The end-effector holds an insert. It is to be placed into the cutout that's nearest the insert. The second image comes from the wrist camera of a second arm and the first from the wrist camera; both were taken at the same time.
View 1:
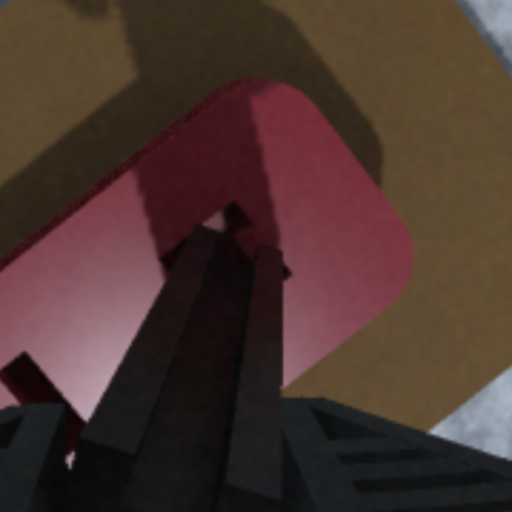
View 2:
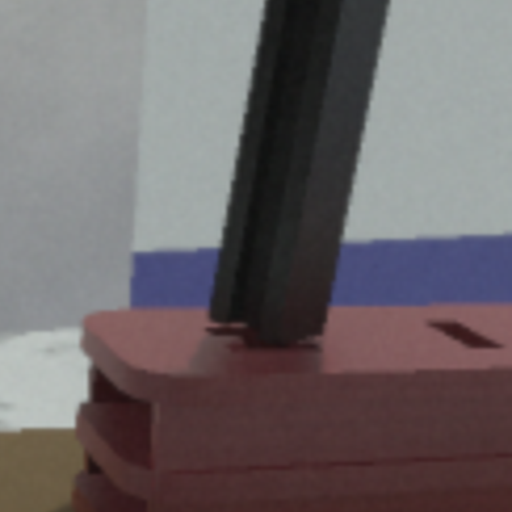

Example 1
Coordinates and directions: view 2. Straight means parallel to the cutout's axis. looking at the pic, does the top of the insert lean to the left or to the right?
right
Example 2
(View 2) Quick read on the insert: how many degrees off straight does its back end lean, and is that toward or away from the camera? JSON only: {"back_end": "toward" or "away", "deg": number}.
{"back_end": "toward", "deg": 2}
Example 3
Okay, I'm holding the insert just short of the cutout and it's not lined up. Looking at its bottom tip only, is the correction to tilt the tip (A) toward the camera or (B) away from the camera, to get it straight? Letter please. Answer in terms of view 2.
A
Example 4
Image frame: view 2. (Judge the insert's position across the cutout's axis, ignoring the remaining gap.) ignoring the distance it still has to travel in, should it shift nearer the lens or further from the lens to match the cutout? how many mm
nearer the lens, 1.5 mm
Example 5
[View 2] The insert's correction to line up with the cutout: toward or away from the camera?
Toward
